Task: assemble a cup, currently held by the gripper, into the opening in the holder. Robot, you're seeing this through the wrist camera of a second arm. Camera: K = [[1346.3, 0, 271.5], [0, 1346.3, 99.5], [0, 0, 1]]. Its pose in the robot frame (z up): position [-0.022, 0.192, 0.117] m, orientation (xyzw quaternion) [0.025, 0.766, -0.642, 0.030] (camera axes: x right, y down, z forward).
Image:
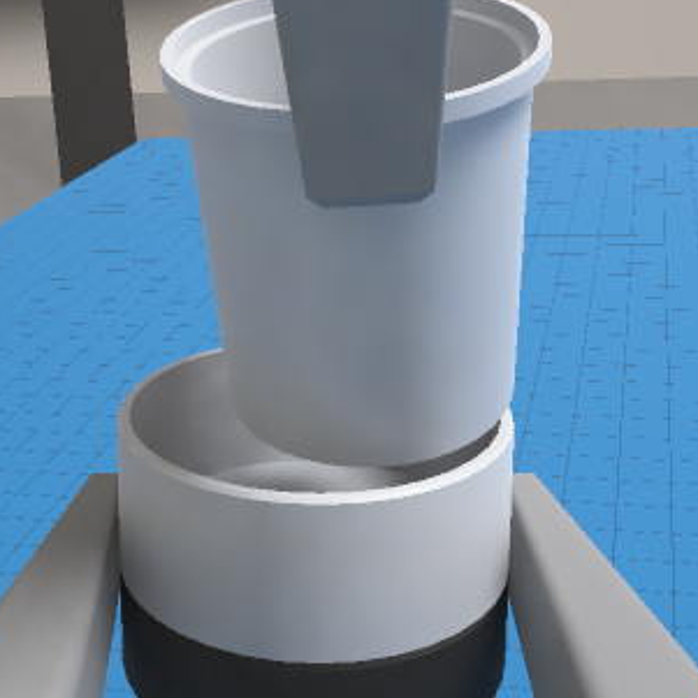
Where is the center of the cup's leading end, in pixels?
(370, 379)
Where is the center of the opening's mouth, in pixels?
(314, 407)
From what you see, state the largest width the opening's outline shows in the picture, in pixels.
371
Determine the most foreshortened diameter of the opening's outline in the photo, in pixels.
150
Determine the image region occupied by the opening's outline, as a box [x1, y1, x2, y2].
[129, 342, 500, 492]
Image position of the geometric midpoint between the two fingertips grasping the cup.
(359, 120)
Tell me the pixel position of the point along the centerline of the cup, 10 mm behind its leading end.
(366, 292)
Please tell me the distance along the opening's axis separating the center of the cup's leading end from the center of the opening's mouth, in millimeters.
3.1
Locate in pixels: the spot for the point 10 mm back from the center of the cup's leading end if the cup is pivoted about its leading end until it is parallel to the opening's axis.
(371, 284)
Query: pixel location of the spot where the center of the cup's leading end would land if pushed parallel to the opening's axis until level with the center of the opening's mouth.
(370, 408)
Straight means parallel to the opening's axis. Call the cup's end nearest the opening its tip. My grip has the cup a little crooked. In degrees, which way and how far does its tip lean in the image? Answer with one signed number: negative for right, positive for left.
-3°
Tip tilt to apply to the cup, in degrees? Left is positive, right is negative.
+3°
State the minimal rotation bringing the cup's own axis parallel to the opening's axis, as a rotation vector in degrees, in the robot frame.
[11, -4, 1]
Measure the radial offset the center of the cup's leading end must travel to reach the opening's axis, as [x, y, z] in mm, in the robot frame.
[5.6, -0.3, 0.4]
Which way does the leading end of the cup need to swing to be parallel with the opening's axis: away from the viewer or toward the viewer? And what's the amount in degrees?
11° toward
